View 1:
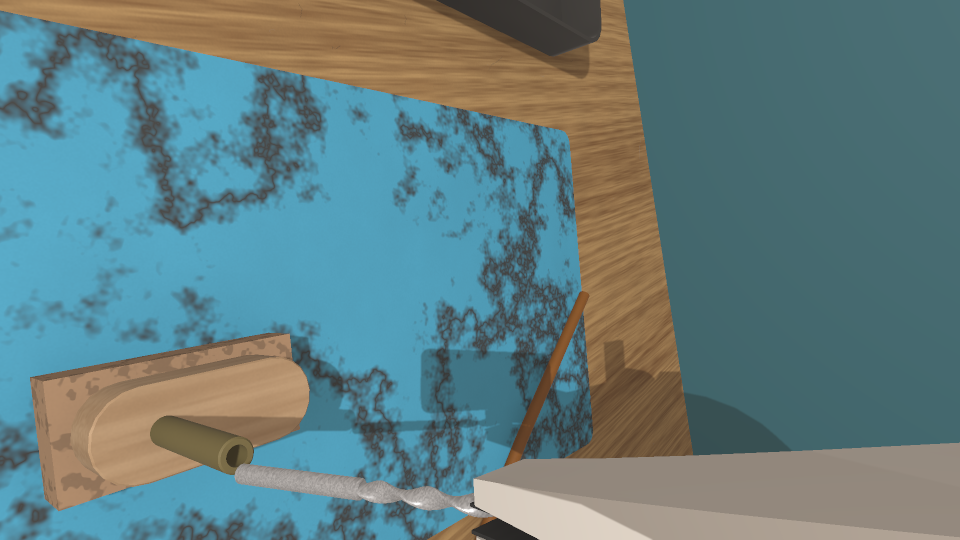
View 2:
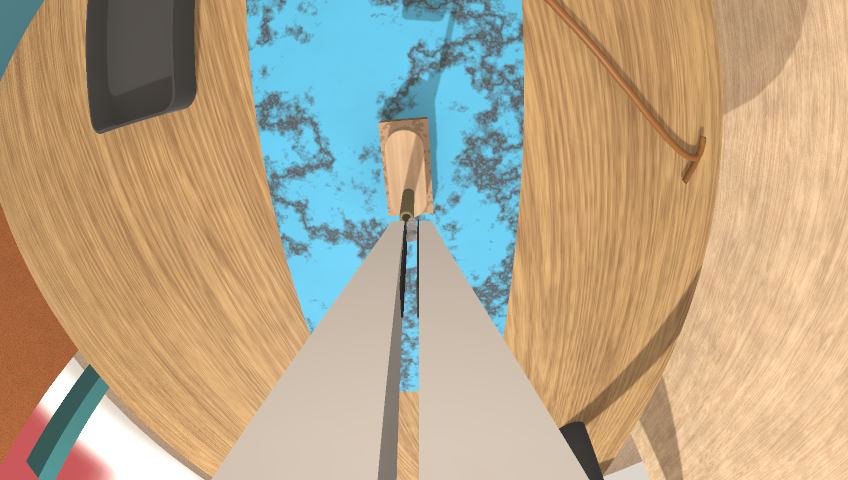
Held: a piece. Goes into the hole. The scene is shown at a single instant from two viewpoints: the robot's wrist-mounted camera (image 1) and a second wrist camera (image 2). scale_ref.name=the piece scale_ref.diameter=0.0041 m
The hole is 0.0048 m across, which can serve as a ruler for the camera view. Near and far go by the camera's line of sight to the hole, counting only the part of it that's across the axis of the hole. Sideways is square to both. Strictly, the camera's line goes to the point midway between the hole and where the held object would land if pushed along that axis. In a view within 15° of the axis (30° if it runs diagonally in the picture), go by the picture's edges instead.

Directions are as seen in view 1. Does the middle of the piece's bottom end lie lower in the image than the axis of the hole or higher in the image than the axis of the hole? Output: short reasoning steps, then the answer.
Leading end at x=240, y=473, hole at x=237, y=455
Gap along the axis ≈ 2.7 mm
Pushed straight in, it lands at x=234, y=471
Its miss has a component of 15.2 px toward the bottom of the picture
Scale that way ≈ 5.17 px/mm
Offset = 15.2 / 5.17 = 2.9 mm
Answer: Lower
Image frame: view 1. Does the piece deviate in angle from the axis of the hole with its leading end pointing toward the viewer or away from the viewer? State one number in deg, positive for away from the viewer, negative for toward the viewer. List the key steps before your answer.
Leading end at x=240, y=473
50 mm back along its center line: x=456, y=501
If it were straight, that would be at x=395, y=534
The difference has a component of 59.1 px away from the viewer
At about 4.13 px/mm, that's 59.1 / 4.13 = 14.3 mm
Its rear end leans asin(14.3 / 50) = 17° that way, so its leading end points toward the viewer
Answer: -17
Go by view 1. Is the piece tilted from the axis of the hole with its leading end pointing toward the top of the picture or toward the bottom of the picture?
Down
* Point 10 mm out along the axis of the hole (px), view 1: x=260, y=464
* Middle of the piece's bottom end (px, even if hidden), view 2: x=412, y=220
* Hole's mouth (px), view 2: x=406, y=217
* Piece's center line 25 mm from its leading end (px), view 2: x=411, y=225
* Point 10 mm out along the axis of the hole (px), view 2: x=405, y=225
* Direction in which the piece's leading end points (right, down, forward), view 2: [-0.02, -0.15, 0.99]
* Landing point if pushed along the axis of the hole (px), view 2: x=412, y=218
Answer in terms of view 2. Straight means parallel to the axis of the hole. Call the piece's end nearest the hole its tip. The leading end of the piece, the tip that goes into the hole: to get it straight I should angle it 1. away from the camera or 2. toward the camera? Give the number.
2
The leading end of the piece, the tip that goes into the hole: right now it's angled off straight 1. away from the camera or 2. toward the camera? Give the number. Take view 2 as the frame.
1
